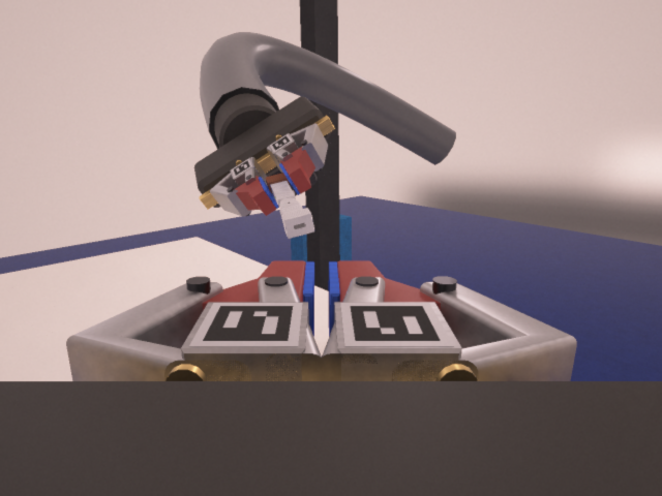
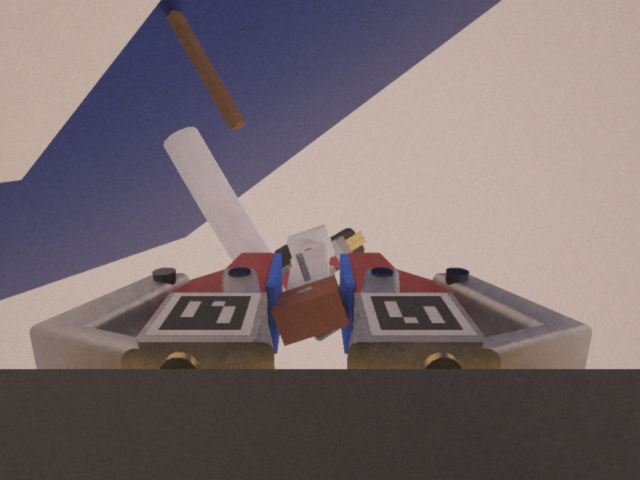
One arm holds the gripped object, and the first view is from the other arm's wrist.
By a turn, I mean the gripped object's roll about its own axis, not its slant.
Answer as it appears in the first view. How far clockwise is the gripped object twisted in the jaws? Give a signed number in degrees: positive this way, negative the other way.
18.8
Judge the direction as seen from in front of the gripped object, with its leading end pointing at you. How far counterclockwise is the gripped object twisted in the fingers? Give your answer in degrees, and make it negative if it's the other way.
-18.8
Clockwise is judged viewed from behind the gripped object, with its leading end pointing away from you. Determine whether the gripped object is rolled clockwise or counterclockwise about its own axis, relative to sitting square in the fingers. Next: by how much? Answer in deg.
counterclockwise, 18.8°
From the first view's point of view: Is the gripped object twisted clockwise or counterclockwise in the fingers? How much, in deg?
clockwise, 18.8°
